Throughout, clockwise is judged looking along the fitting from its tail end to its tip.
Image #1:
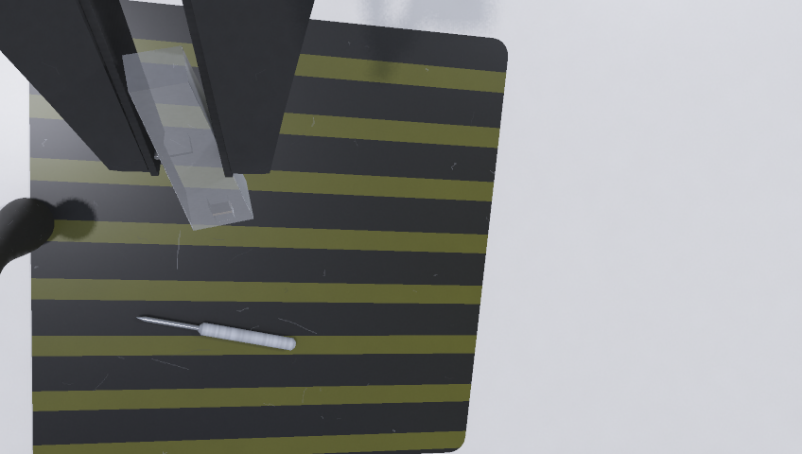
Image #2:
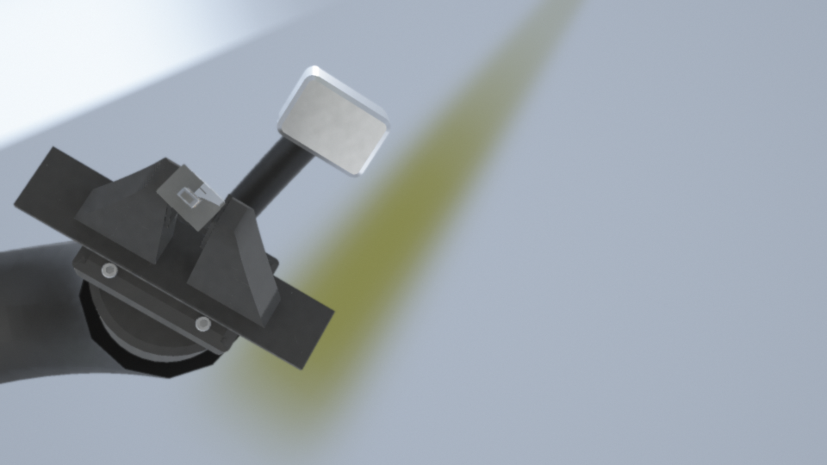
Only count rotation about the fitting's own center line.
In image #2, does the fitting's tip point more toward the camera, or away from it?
toward
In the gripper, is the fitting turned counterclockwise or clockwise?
counterclockwise
